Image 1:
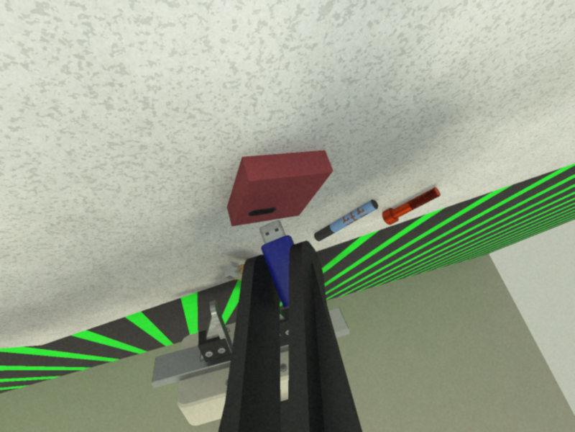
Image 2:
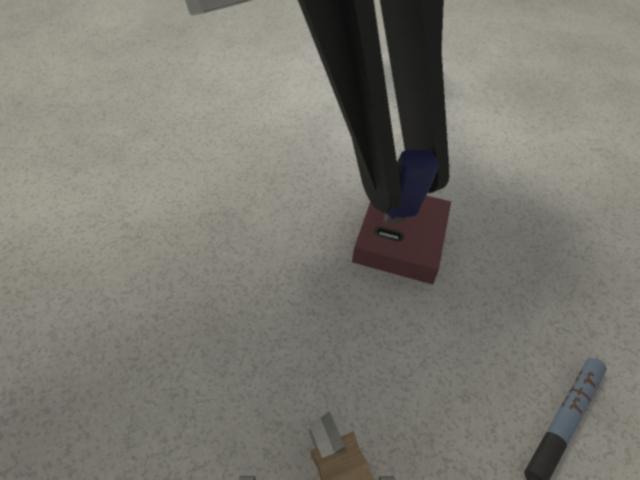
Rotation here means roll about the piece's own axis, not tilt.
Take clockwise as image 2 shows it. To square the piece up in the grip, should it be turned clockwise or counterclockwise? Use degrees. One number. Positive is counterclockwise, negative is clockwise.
+17
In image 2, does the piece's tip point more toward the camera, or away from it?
away
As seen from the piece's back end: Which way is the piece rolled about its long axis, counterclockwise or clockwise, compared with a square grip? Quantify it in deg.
17° clockwise
